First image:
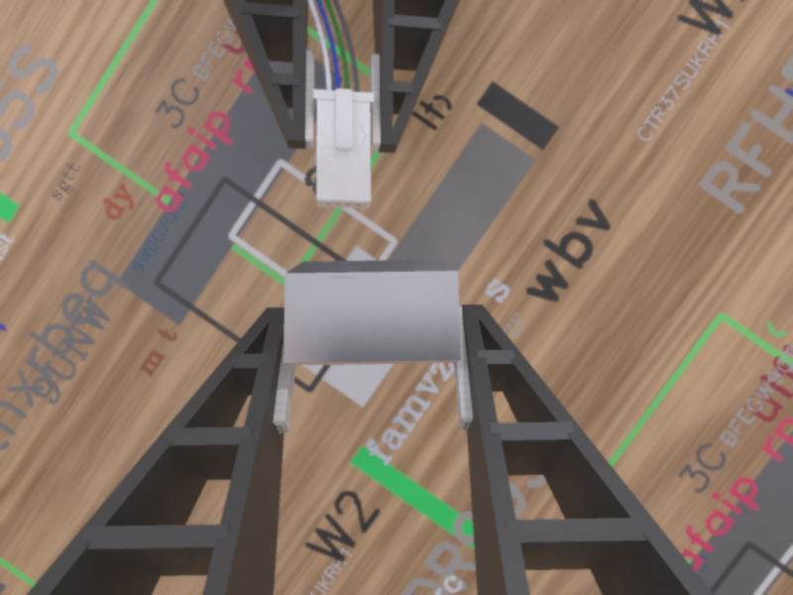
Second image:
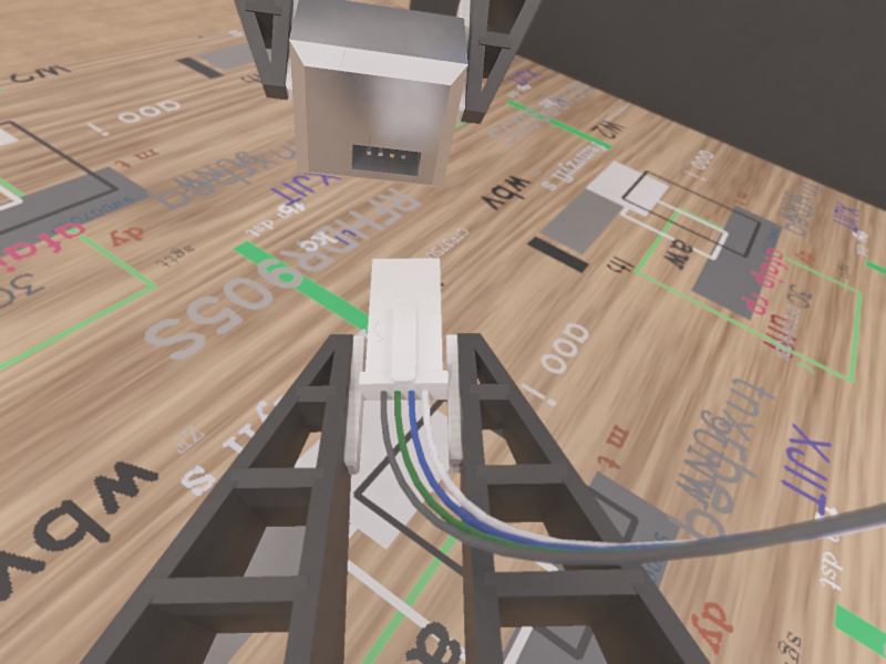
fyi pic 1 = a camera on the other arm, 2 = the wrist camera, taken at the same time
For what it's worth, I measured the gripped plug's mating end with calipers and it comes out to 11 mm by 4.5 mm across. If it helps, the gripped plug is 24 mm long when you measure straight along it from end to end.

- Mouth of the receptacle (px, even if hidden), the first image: (363, 278)
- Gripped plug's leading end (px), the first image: (343, 204)
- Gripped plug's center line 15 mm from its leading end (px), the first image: (343, 136)
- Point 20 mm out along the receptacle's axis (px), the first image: (363, 176)
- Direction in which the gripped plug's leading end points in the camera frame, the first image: [0.02, 0.99, -0.14]
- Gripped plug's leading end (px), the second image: (406, 266)
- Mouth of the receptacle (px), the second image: (385, 160)
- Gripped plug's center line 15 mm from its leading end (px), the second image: (405, 340)
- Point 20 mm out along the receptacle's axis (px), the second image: (381, 246)
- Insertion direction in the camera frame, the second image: [-0.02, -0.82, 0.57]
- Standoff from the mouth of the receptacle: 17.0 mm
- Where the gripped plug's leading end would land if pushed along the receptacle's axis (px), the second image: (408, 196)
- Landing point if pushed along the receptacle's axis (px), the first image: (343, 285)
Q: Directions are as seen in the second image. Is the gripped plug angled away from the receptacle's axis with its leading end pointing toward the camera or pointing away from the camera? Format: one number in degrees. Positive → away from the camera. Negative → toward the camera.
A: 0
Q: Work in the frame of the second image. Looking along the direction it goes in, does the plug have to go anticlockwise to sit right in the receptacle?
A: No
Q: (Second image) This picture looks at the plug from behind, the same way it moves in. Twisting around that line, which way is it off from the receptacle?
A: Counterclockwise.
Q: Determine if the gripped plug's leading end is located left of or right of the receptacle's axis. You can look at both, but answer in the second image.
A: Right
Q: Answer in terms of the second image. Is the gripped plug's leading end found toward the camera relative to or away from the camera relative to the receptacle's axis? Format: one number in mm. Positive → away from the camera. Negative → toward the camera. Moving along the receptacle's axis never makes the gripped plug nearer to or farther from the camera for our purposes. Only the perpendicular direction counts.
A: 7.9
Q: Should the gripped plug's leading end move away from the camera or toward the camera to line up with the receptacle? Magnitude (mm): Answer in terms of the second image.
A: 7.9 mm toward
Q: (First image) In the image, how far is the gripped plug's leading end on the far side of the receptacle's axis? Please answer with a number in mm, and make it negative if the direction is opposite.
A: 7.9
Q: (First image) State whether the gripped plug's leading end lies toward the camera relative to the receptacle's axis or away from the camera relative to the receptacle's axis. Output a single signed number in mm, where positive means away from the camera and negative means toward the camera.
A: 7.9
